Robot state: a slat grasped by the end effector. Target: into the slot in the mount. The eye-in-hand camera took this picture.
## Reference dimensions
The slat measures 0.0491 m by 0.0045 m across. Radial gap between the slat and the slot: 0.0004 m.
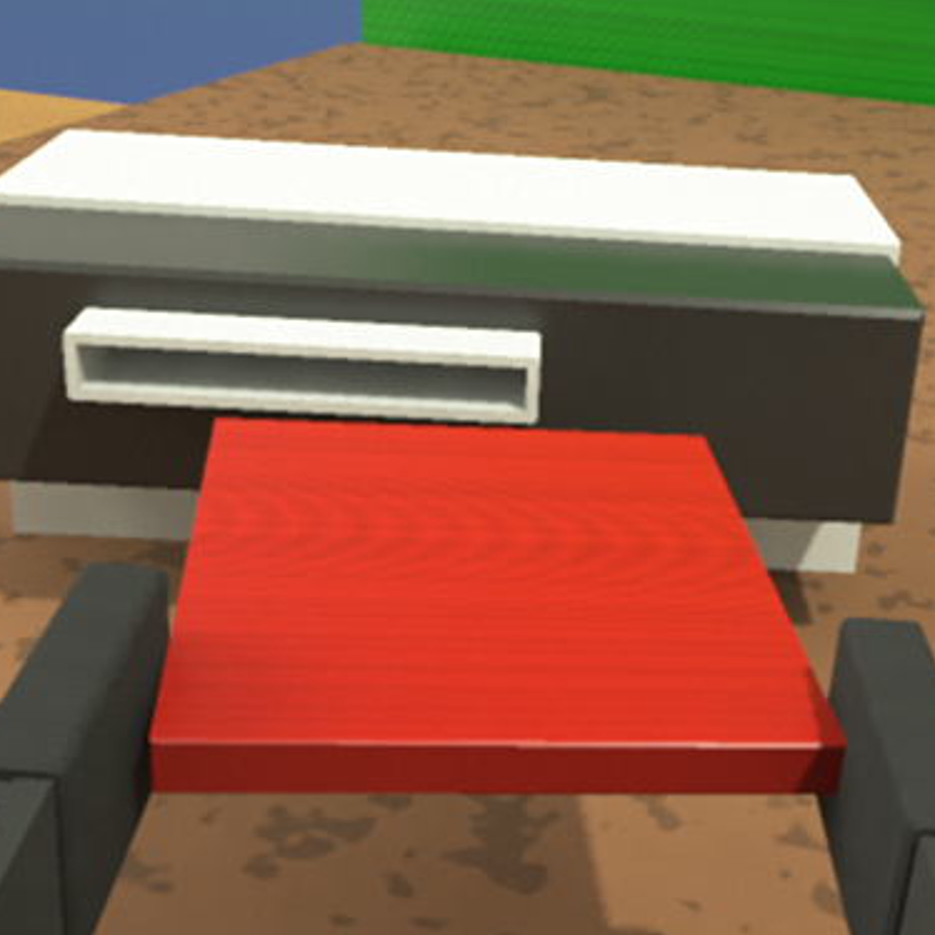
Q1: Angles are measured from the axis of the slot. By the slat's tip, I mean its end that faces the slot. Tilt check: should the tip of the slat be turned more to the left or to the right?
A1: right
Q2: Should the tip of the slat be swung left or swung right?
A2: It should be swung right.
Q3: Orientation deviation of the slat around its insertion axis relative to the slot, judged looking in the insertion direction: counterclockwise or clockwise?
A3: clockwise
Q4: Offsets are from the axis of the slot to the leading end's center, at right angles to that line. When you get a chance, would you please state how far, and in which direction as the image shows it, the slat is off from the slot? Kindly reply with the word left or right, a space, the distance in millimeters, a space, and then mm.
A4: right 18.2 mm
